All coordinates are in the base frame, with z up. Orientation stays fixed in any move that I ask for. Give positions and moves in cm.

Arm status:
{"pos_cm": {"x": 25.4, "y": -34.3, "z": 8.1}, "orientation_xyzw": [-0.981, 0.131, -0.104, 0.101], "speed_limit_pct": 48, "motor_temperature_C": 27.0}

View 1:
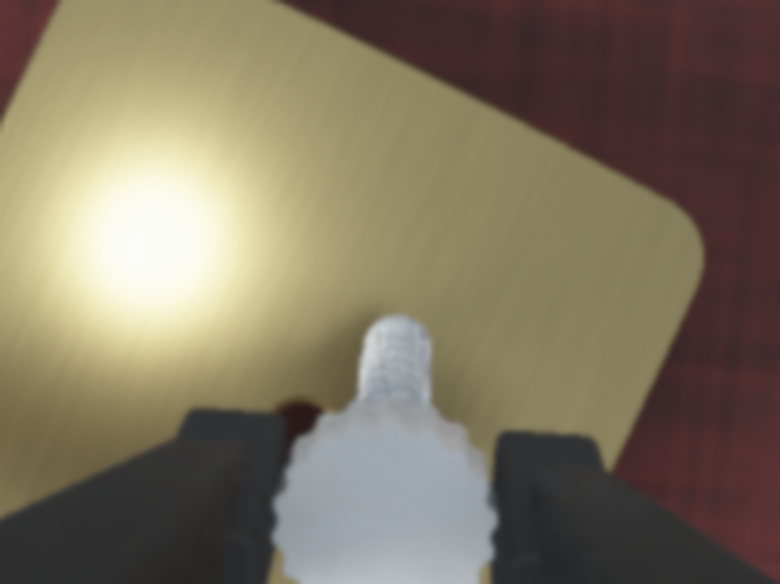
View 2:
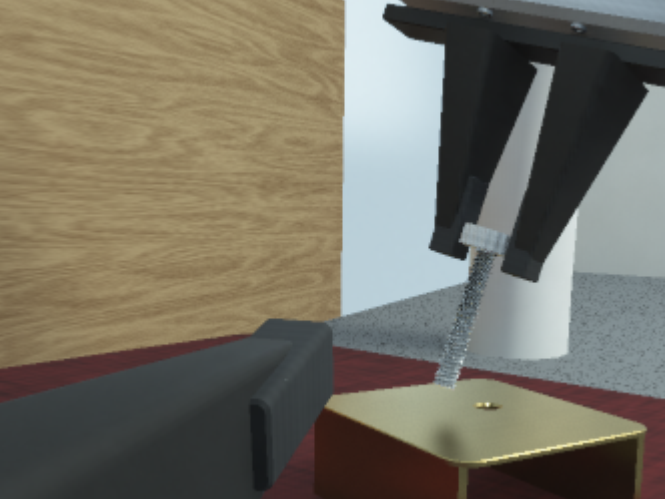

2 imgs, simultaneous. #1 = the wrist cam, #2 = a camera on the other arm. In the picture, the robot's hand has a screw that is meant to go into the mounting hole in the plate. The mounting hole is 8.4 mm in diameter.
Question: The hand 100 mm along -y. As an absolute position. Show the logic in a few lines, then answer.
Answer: Now at {"x": 25.4, "y": -34.3, "z": 8.1}
Move by {"x": 0.0, "y": -10.0, "z": 0.0}
x: 25.4 + 0.0 = 25.4
y: -34.3 - 10.0 = -44.3
z: 8.1 + 0.0 = 8.1
Final answer: {"x": 25.4, "y": -44.3, "z": 8.1}
